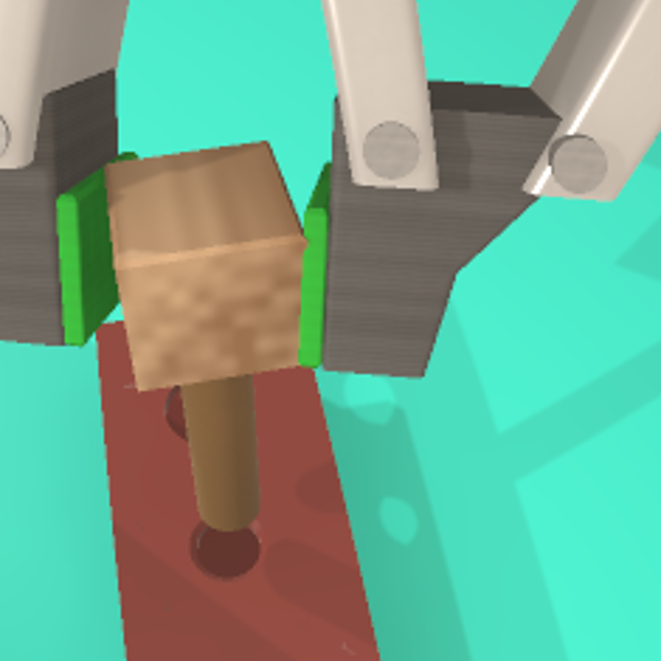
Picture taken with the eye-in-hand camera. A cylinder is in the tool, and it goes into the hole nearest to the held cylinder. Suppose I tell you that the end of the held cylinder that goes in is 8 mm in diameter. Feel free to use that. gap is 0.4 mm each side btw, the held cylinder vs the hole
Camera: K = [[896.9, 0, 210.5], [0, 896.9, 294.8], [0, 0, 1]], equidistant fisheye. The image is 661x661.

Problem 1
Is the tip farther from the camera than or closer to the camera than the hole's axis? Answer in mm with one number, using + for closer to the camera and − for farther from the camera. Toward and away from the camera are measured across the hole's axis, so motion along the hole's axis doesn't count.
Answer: -2.4
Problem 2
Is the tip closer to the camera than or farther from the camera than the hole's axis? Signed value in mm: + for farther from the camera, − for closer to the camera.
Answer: +2.4
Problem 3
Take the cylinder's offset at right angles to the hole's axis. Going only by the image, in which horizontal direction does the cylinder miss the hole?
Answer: Rightward
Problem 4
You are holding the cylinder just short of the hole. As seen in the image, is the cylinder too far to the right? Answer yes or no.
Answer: Yes
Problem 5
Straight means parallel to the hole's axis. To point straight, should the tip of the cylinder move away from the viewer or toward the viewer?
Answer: away
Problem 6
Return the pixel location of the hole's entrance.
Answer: (228,545)
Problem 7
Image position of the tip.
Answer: (229,508)
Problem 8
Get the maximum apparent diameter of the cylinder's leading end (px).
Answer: 50 px
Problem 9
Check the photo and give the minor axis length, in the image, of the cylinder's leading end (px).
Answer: 40 px
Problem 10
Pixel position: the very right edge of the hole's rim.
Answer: (260,541)
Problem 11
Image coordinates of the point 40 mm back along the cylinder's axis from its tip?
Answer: (205,269)
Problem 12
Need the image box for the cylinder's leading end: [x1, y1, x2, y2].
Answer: [204, 489, 254, 529]
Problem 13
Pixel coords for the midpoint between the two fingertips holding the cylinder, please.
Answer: (210,318)
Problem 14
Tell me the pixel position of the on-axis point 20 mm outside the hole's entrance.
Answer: (220,483)
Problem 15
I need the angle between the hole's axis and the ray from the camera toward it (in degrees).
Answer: 21 degrees
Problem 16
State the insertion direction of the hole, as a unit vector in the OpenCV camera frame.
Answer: [0.06, 0.60, 0.80]
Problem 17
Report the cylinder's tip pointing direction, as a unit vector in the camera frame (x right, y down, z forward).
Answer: [0.07, 0.75, 0.66]
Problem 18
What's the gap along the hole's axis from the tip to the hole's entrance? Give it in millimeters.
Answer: 6.7 mm
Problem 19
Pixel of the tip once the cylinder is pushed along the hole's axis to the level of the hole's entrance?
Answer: (231,528)
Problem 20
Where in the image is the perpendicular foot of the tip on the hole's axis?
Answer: (226,526)
